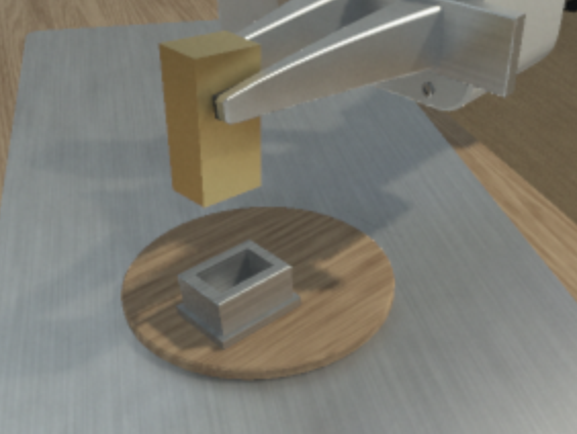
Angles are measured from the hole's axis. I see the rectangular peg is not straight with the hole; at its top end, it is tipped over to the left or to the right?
It is tipped to the right.
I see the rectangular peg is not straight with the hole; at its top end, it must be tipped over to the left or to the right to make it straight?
It must be tipped to the left.
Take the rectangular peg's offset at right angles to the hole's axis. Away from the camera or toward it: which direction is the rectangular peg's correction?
Away from the camera.
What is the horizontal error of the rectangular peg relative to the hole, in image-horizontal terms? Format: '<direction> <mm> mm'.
left 2 mm
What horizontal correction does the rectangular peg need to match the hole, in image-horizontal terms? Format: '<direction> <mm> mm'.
right 2 mm
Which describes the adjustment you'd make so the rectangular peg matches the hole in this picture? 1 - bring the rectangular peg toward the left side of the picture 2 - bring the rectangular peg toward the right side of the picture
2
